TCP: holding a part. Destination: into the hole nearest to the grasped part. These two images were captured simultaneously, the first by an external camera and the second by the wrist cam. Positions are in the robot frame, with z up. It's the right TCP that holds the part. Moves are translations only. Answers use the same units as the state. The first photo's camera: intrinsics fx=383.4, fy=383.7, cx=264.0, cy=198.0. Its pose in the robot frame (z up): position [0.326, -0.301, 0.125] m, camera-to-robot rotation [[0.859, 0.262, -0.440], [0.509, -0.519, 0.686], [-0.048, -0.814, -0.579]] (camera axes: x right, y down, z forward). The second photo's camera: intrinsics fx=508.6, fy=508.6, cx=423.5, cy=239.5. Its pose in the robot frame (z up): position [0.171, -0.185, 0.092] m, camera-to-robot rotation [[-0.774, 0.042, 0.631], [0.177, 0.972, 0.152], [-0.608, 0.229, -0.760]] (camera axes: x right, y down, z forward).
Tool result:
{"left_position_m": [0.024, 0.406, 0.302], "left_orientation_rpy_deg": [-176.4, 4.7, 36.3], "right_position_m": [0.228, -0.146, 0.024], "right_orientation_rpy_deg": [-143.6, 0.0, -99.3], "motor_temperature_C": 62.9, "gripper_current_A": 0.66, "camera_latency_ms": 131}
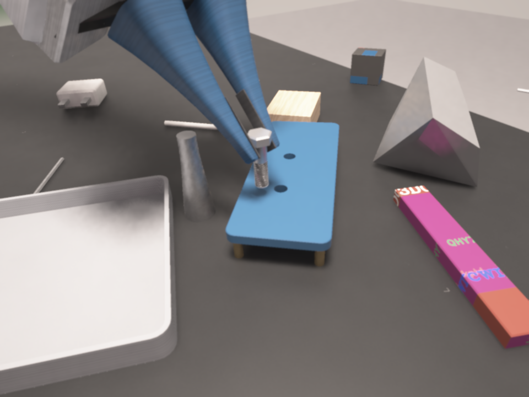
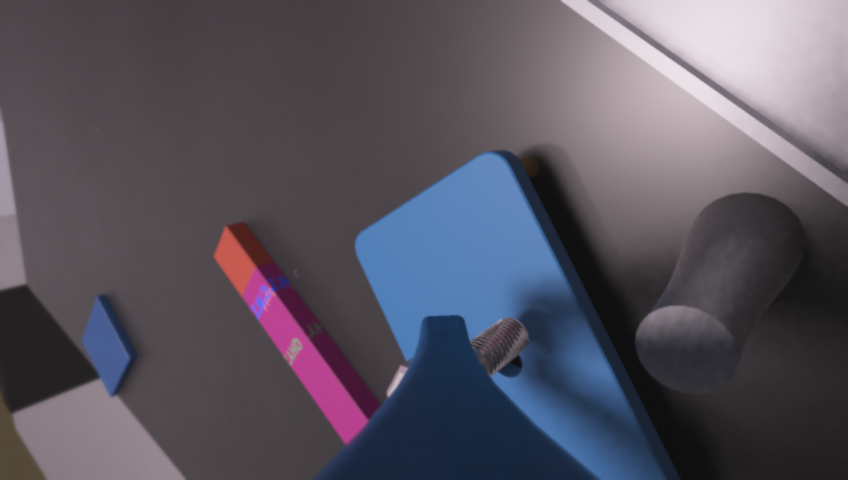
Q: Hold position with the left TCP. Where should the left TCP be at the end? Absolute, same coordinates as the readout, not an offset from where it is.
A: [0.024, 0.406, 0.302]
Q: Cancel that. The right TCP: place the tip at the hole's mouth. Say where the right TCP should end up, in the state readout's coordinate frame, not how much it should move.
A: [0.235, -0.136, 0.017]
